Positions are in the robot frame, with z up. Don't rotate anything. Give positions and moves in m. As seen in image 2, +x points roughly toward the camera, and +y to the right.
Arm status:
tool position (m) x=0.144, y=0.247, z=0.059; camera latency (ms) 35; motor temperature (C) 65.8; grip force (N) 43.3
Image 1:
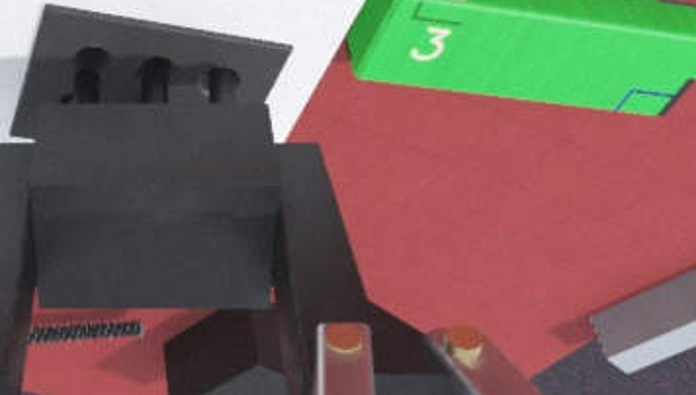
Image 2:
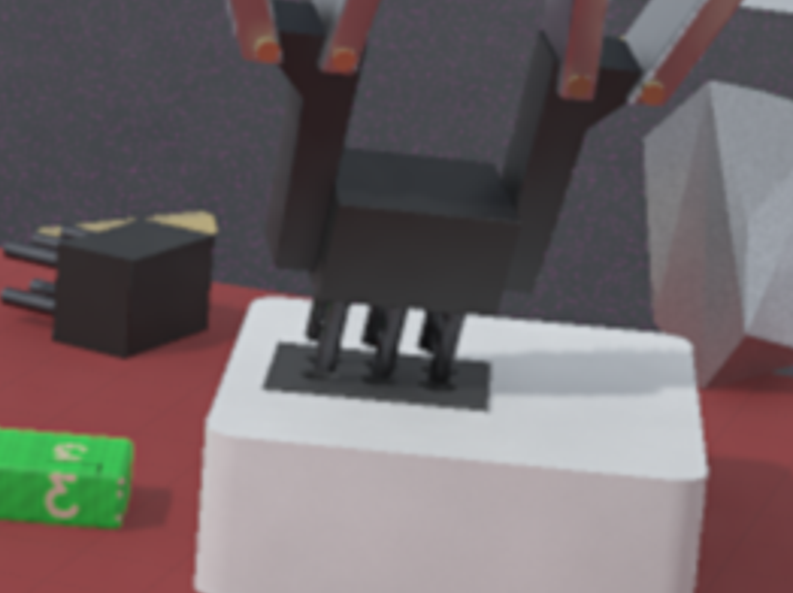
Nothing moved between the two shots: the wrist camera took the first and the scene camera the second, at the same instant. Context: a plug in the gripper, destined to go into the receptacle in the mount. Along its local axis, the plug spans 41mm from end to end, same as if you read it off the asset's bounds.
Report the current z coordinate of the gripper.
0.059
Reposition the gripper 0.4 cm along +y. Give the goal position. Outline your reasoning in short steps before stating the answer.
Now at x=0.144, y=0.247, z=0.059
Move by x=0.000, y=0.004, z=0.000
x: 0.144 + 0.000 = 0.144
y: 0.247 + 0.004 = 0.251
z: 0.059 + 0.000 = 0.059
So: x=0.144, y=0.251, z=0.059
